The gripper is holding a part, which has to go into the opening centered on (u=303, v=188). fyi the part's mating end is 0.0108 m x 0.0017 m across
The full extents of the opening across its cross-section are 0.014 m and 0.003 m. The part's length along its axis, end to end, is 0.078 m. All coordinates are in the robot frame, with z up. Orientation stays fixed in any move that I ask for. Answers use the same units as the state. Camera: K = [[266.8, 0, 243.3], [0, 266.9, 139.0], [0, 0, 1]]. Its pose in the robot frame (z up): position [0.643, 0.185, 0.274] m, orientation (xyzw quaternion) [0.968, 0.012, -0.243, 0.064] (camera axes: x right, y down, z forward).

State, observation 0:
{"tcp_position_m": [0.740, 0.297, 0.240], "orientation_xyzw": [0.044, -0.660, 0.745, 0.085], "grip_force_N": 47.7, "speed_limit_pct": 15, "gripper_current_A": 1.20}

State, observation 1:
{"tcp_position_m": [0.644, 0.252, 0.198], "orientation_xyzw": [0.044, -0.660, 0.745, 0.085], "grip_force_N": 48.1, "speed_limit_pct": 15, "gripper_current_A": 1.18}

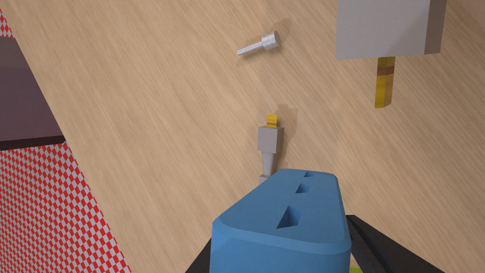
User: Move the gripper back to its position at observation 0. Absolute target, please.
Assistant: [0.740, 0.297, 0.240]
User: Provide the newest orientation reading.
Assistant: [0.044, -0.660, 0.745, 0.085]
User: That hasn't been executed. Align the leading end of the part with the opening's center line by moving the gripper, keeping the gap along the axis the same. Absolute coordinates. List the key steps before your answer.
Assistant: Now at [0.644, 0.252, 0.198]
Move by [-0.017, 0.002, 0.014]
x: 0.644 - 0.017 = 0.627
y: 0.252 + 0.002 = 0.254
z: 0.198 + 0.014 = 0.212
Answer: [0.627, 0.254, 0.212]
